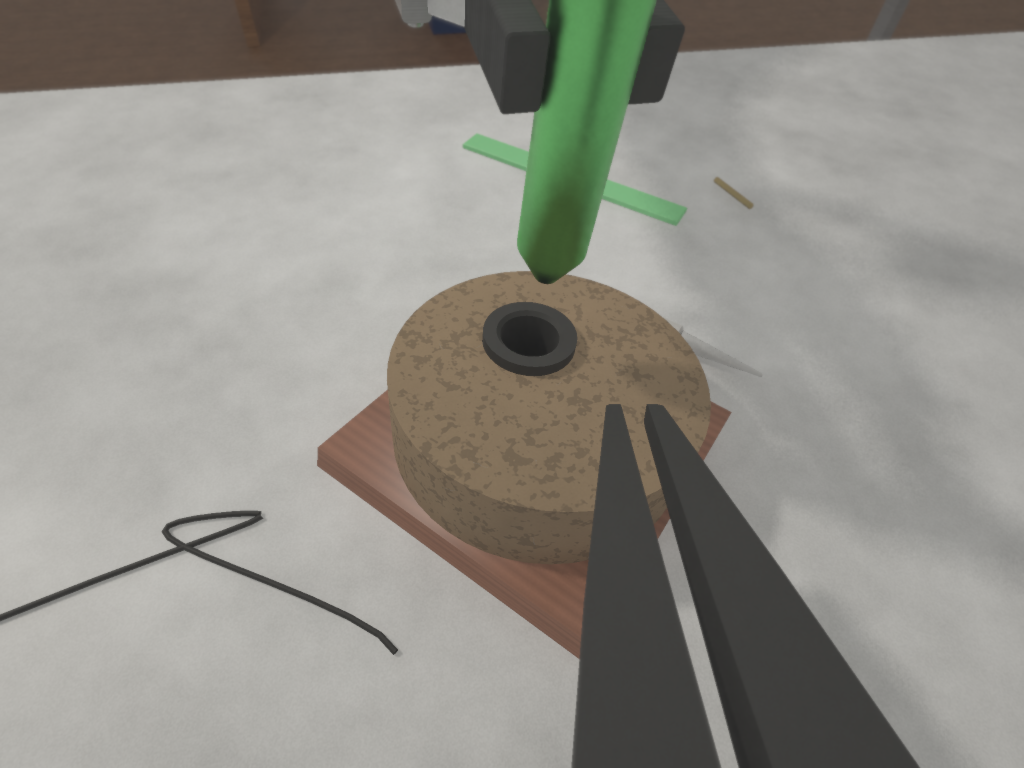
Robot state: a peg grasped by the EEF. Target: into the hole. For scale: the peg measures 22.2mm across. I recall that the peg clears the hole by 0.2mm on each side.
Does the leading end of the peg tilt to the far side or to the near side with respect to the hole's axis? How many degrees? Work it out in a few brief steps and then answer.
If it were straight, the peg would be seen about 53° from end-on
It's seen about 44° from end-on
Its tail end leans 53 - 44 = 9° to the near side, so its leading end points to the far side
=> 9° to the far side
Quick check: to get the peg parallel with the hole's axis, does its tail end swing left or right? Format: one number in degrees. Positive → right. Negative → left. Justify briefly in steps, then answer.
Leading end at (546, 275)
50 mm back along its center line: (573, 141)
If it were straight, that would be at (570, 124)
The difference has a component of 4.8 px right
At about 3.78 px/mm, that's 4.8 / 3.78 = 1.3 mm
Its tail end leans asin(1.3 / 50) = 1° that way, so its leading end points left
=> -1
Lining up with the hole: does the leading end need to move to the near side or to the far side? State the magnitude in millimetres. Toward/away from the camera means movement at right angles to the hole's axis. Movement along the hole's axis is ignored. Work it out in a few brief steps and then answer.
Leading end at (546, 275), hole at (530, 332)
Gap along the axis ≈ 30.7 mm
Pushed straight in, it lands at (534, 341)
Its miss has a component of 8.4 px to the near side
Scale that way ≈ 1.82 px/mm
Offset = 8.4 / 1.82 = 4.6 mm
=> 4.6 mm to the far side
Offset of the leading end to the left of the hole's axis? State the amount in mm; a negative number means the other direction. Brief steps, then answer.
Leading end at (546, 275), hole at (530, 332)
Gap along the axis ≈ 30.7 mm
Pushed straight in, it lands at (534, 341)
Its miss has a component of 5.9 px right
Scale that way ≈ 2.68 px/mm
Offset = 5.9 / 2.68 = 2.2 mm
=> -2.2
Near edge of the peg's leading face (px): (544, 284)
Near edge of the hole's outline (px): (526, 353)
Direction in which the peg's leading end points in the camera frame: [-0.09, 0.54, 0.84]
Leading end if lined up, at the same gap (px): (540, 265)
